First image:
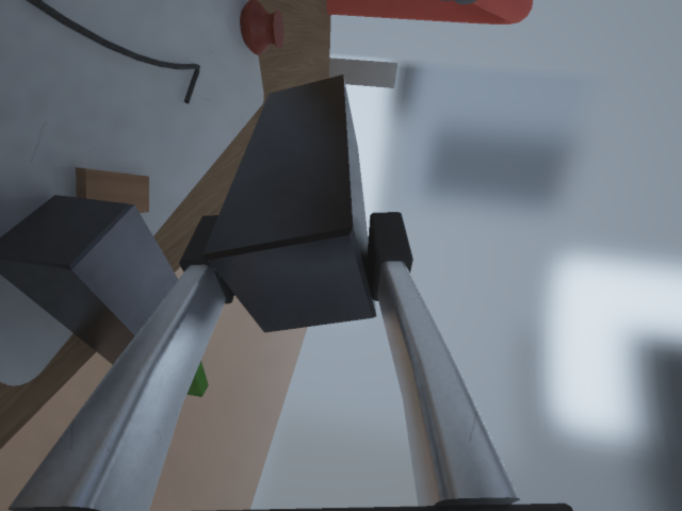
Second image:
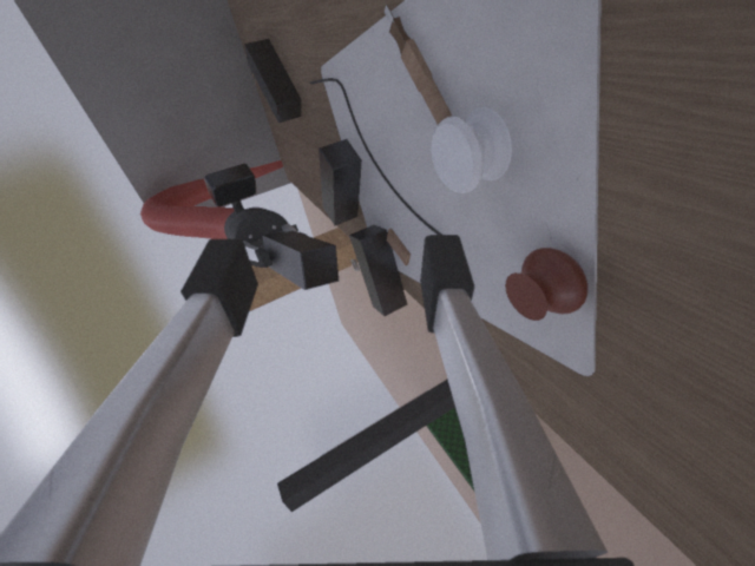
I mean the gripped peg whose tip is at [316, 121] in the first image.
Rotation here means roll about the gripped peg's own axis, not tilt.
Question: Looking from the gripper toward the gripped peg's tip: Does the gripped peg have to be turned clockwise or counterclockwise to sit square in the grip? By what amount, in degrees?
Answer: clockwise, 12°
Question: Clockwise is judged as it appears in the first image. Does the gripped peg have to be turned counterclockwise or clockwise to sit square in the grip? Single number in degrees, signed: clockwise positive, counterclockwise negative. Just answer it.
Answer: 12
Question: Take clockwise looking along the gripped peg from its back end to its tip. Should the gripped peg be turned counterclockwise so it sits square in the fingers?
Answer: no
